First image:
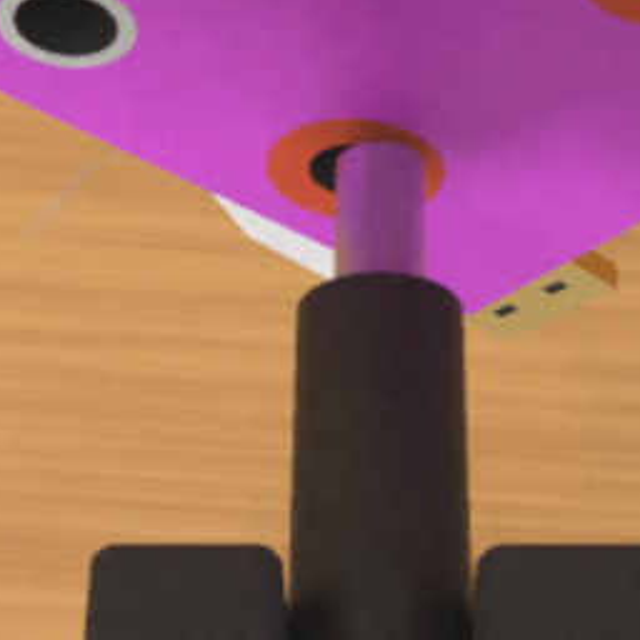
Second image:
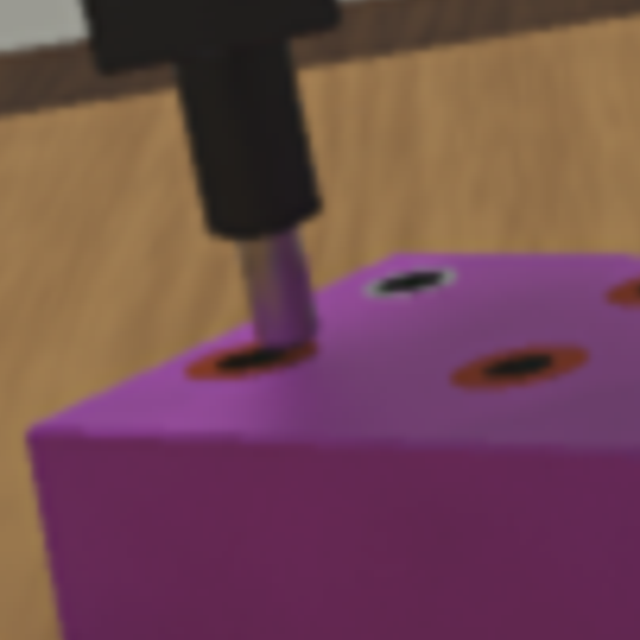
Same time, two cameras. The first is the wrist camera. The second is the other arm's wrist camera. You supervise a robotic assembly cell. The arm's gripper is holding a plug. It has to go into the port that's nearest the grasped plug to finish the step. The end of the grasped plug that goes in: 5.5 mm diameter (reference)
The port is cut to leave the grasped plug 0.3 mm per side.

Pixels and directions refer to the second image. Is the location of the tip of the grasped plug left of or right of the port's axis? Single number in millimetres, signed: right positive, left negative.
3.4
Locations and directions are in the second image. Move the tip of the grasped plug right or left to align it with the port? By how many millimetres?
3.4 mm left
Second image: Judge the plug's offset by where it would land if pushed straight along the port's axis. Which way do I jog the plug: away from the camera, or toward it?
away
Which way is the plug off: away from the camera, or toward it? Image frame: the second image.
toward
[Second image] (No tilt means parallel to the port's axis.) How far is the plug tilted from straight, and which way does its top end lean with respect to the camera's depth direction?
2.4 degrees, top end toward the camera
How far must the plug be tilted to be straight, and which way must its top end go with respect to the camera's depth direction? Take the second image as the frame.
2.4 degrees, top end away from the camera
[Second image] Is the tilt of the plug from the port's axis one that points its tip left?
no
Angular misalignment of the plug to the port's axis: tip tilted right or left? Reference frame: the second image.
right
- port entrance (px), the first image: [355, 170]
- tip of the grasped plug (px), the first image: [380, 155]
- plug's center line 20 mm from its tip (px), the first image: [380, 456]
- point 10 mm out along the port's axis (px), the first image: [346, 307]
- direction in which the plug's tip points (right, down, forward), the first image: [0.00, -0.78, 0.62]
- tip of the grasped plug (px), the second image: [290, 344]
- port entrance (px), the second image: [250, 359]
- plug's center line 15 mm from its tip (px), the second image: [255, 174]
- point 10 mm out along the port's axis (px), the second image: [231, 245]
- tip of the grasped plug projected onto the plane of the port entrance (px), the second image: [292, 357]
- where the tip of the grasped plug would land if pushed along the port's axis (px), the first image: [380, 140]
